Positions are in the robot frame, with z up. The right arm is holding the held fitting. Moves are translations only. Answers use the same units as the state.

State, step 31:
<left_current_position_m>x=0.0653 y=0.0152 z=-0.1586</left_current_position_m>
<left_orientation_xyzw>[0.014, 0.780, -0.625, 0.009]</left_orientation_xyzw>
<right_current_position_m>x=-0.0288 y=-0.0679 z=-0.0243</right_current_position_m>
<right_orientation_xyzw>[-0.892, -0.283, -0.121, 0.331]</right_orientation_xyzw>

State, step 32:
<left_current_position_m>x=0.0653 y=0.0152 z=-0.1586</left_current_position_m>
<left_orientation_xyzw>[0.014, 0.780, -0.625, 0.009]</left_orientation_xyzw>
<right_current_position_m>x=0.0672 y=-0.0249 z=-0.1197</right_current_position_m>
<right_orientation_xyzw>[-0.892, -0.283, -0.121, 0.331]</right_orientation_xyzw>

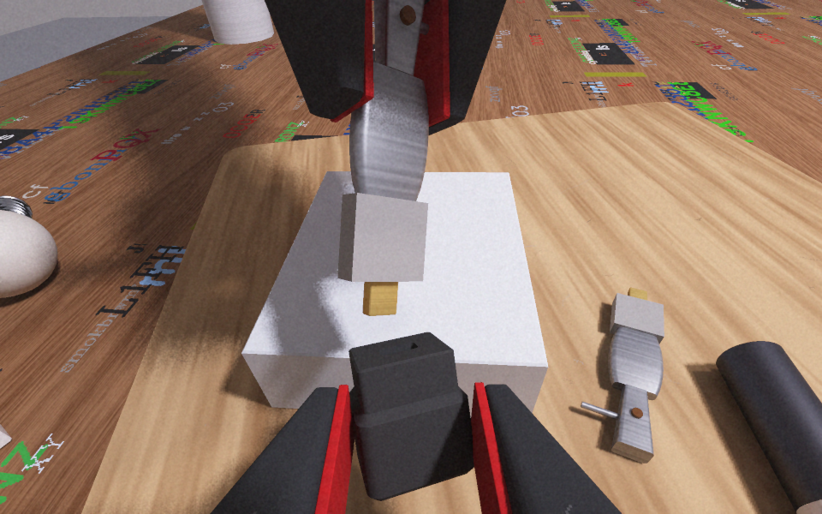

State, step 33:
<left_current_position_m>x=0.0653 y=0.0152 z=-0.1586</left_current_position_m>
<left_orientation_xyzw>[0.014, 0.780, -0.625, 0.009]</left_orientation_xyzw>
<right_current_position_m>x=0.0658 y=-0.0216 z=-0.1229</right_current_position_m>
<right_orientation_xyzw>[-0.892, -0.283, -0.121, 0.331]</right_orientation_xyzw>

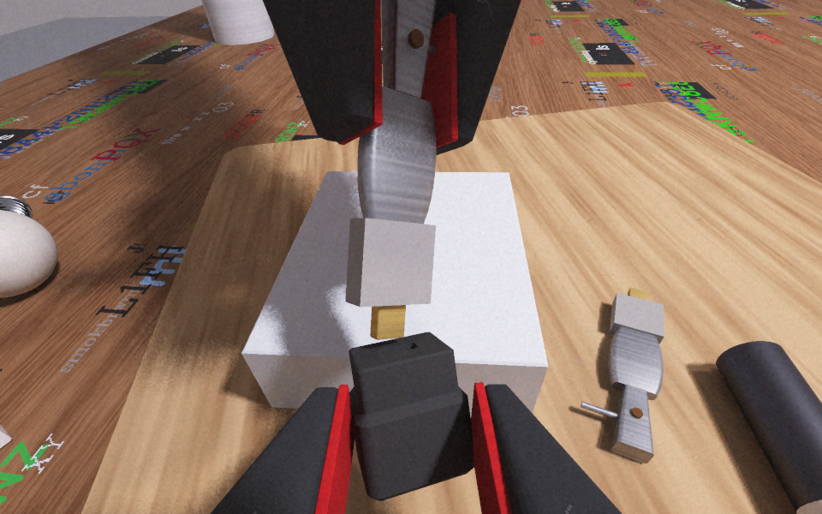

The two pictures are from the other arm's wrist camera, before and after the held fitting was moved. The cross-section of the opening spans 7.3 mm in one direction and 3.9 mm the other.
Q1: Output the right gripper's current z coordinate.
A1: -0.1229 m

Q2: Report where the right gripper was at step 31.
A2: x=-0.0288 y=-0.0679 z=-0.0243

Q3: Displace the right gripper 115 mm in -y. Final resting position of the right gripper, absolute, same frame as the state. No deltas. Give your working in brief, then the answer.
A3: Now at x=0.0658 y=-0.0216 z=-0.1229
Move by x=0.0000 y=-0.1150 z=0.0000
x: 0.0658 + 0.0000 = 0.0658
y: -0.0216 - 0.1150 = -0.1366
z: -0.1229 + 0.0000 = -0.1229
So: x=0.0658 y=-0.1366 z=-0.1229
